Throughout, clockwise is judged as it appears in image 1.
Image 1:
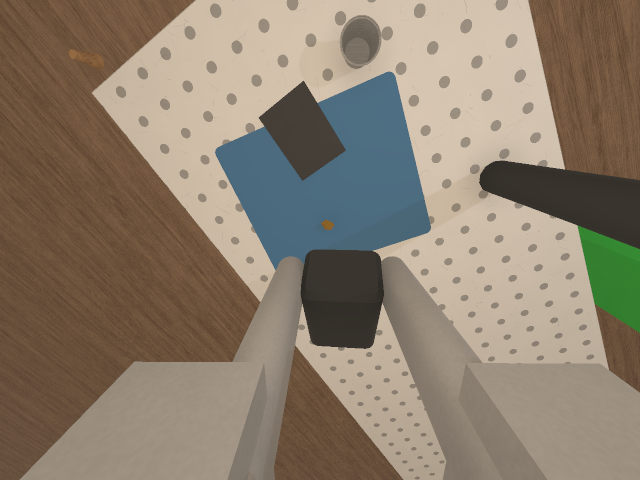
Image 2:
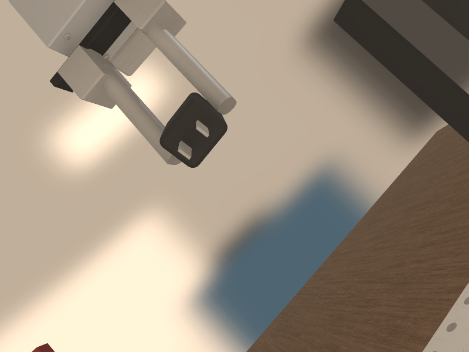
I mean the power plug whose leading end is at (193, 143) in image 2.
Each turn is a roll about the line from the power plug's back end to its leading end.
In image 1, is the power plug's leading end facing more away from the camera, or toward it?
away
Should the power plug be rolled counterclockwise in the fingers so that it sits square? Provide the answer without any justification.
yes
